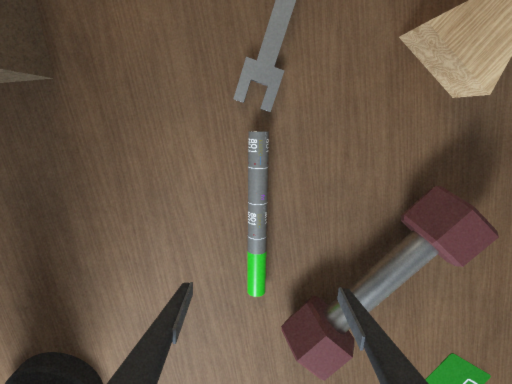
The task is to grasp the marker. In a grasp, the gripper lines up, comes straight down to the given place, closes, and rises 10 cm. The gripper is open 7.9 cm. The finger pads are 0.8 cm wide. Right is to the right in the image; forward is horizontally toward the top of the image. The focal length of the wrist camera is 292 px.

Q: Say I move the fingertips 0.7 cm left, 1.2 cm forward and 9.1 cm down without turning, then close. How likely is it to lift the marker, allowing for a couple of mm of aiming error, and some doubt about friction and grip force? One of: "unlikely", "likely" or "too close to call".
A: likely
